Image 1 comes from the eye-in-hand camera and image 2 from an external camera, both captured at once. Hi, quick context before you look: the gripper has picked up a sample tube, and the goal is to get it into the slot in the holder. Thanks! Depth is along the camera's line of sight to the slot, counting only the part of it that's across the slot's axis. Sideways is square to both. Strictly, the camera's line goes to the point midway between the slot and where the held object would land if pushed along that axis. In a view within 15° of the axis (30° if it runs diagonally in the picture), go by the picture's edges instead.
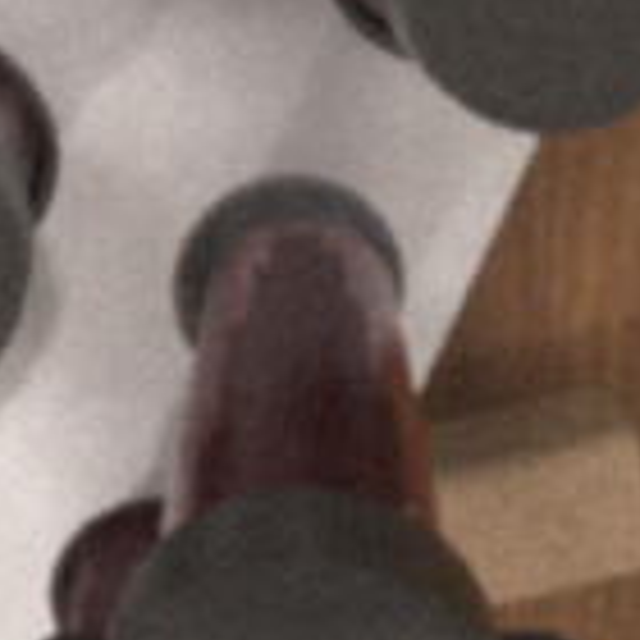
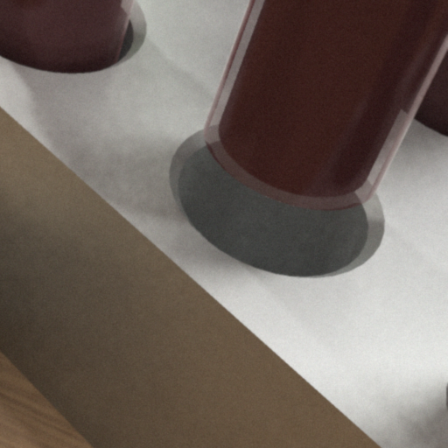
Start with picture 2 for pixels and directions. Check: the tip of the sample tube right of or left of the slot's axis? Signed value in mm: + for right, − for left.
-0.7
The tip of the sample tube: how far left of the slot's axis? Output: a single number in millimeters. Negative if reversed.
0.7
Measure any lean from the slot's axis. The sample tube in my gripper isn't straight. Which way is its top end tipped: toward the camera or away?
Away from the camera.
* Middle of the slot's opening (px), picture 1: [289, 290]
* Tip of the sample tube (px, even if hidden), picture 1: [301, 310]
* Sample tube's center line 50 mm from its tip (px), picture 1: [301, 442]
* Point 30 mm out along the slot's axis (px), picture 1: [312, 352]
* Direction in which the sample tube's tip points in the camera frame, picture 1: [-0.01, -0.40, 0.91]
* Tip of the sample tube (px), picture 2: [289, 157]
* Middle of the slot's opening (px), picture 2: [277, 195]
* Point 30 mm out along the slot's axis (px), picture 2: [342, 49]
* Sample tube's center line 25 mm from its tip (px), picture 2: [347, 20]
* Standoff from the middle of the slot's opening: 8.8 mm
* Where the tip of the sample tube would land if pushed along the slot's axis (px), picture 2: [271, 196]
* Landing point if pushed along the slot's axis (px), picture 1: [294, 294]
